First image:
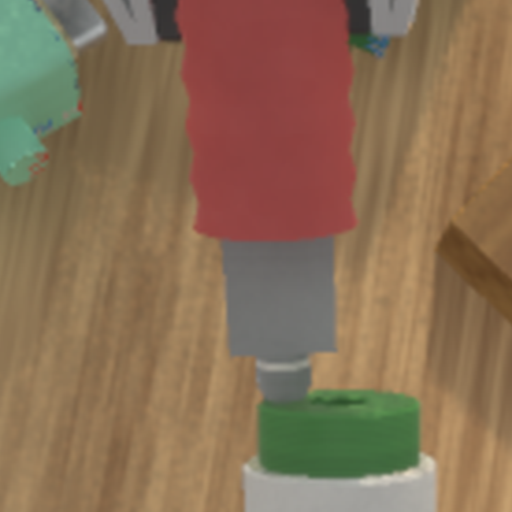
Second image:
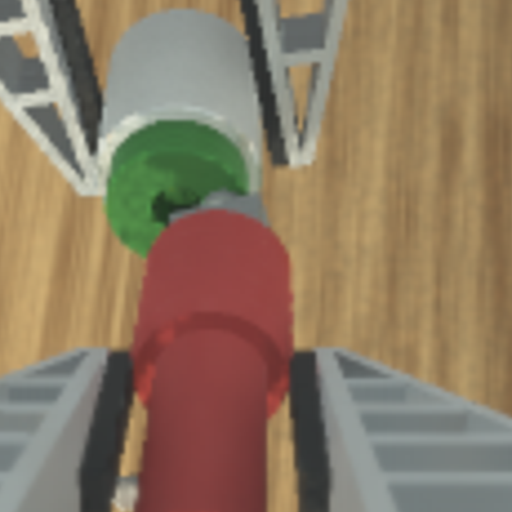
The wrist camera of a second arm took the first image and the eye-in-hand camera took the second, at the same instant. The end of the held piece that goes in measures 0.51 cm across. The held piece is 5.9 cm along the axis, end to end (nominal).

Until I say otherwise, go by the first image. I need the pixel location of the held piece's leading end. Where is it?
[284, 395]
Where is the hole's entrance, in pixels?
[339, 400]
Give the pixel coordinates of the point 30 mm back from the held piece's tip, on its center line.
[266, 43]
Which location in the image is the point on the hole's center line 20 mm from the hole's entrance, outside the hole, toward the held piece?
[336, 175]
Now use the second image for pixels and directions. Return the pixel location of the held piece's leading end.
[224, 207]
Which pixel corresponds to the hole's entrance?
[177, 210]
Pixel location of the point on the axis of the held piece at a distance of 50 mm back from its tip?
[201, 491]
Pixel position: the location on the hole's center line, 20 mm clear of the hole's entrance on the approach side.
[169, 332]
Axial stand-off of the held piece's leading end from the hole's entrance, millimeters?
0.5 mm
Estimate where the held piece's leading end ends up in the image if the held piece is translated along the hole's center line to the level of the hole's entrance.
[224, 205]
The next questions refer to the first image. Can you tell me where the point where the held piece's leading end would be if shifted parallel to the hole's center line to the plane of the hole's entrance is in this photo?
[285, 400]
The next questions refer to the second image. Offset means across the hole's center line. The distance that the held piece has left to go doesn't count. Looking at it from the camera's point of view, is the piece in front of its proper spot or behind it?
front
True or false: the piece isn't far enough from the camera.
True
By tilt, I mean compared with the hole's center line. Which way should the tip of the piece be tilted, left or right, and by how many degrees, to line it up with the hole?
Left, 2 degrees
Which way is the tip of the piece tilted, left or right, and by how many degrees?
Right, 2 degrees
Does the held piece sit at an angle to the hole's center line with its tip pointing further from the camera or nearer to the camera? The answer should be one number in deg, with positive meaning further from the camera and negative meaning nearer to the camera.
+10
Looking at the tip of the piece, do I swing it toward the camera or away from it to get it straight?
Toward
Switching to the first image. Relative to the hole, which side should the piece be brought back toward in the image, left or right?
Right
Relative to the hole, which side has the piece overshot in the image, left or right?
Left
